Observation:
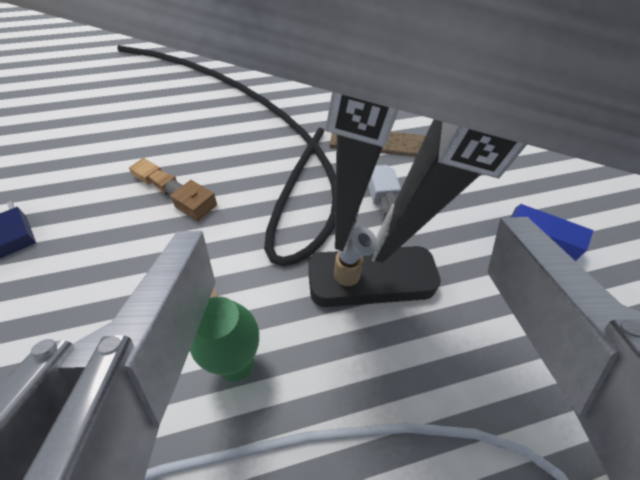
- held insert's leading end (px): [347, 254]
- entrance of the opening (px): [349, 258]
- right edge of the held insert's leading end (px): [357, 258]
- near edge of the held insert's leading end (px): [346, 263]
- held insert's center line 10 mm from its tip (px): [358, 245]
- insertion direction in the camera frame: [-0.02, 0.60, 0.80]
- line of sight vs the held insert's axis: 39°
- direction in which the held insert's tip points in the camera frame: [-0.42, 0.44, 0.79]
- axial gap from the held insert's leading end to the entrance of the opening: 5 mm
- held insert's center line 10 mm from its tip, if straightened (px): [349, 242]
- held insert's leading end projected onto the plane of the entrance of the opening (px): [347, 259]
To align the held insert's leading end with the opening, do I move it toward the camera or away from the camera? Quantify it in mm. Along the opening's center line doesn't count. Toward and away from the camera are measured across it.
1 mm away
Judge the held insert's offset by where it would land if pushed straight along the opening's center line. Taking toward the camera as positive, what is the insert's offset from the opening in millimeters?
1 mm
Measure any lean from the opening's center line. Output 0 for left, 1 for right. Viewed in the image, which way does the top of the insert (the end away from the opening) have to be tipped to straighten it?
0
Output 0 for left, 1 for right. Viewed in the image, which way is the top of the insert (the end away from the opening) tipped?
1
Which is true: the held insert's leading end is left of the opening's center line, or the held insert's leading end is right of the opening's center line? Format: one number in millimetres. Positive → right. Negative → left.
-1
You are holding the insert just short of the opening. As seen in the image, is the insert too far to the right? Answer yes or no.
No
